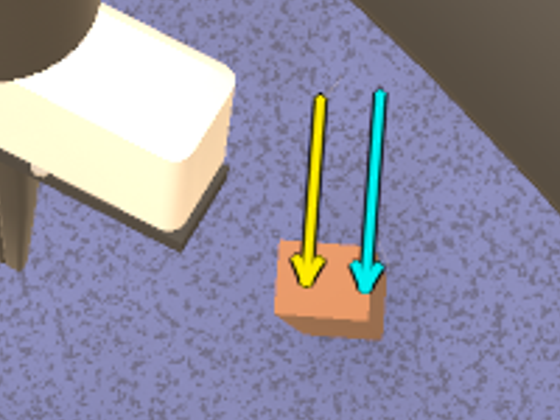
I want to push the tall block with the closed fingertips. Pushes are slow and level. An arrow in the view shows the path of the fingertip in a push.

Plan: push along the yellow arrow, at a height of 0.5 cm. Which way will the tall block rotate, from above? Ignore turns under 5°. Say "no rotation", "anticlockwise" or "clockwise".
anticlockwise
